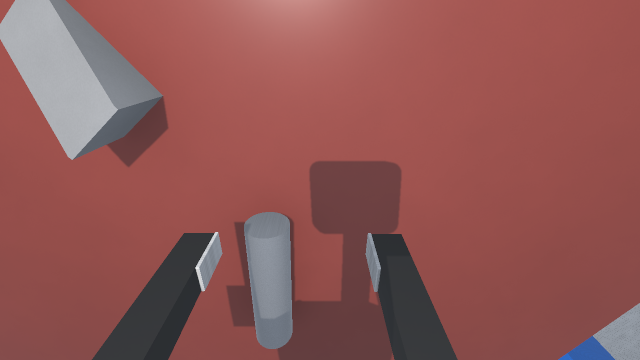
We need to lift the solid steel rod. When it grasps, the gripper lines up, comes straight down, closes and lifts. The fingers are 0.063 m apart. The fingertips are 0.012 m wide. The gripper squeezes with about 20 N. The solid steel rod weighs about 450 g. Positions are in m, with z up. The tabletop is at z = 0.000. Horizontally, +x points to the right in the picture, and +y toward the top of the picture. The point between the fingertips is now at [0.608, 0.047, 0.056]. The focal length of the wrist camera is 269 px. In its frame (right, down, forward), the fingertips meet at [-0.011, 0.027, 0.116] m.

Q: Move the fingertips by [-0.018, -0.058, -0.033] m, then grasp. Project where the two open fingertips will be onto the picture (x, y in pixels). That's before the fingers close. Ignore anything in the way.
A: [224, 281] and [323, 281]

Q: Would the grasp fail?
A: Yes

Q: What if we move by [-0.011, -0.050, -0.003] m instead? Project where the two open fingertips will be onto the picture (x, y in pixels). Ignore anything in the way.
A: [217, 315] and [337, 315]

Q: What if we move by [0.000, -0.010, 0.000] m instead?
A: [224, 261] and [364, 261]

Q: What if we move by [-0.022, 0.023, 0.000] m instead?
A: [154, 195] and [315, 196]

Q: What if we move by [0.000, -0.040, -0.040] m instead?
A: [251, 251] and [351, 252]

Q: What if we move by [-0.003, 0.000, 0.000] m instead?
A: [214, 242] and [360, 243]

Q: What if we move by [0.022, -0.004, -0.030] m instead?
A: [281, 212] and [398, 213]

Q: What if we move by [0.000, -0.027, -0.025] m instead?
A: [243, 252] and [355, 253]

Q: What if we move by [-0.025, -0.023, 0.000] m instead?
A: [175, 282] and [310, 282]
